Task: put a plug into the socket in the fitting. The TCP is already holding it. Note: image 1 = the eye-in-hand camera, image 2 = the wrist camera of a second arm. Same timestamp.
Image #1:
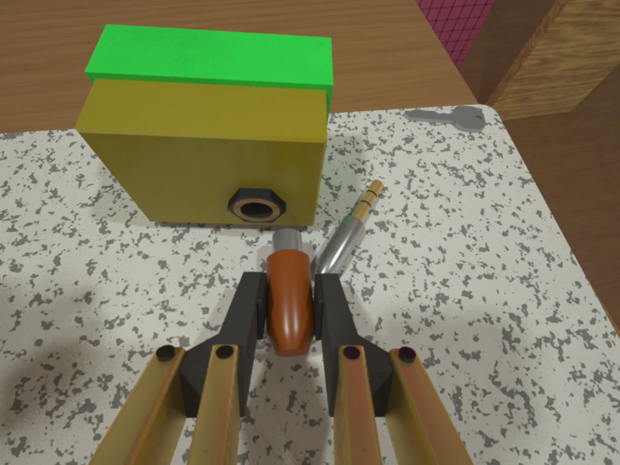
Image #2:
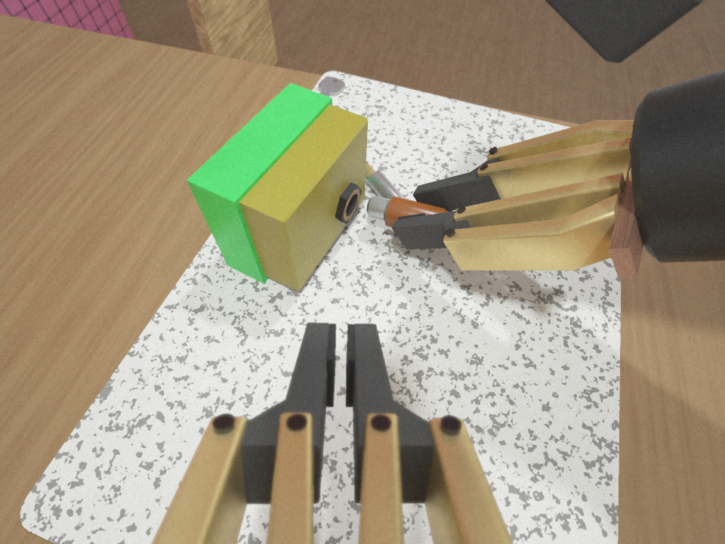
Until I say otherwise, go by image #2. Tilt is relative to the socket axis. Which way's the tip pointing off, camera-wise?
Away from the camera.

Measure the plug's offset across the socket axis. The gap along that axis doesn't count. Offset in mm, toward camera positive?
-16.1 mm

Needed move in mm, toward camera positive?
16.1 mm

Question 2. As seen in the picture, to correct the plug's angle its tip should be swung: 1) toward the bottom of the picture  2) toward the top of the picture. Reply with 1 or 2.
2

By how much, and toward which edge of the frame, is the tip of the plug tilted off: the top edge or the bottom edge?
7.2° toward the bottom edge
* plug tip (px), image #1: [286, 233]
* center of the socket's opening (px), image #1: [256, 210]
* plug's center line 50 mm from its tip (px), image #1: [291, 347]
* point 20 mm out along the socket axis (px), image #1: [253, 253]
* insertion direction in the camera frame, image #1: [0.00, -0.90, 0.44]
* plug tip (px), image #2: [369, 205]
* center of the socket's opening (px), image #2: [351, 205]
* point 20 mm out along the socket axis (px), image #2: [382, 218]
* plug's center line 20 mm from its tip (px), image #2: [400, 213]
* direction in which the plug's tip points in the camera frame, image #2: [-0.91, -0.30, 0.29]
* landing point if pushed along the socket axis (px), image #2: [362, 202]
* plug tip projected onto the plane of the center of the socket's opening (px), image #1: [287, 222]
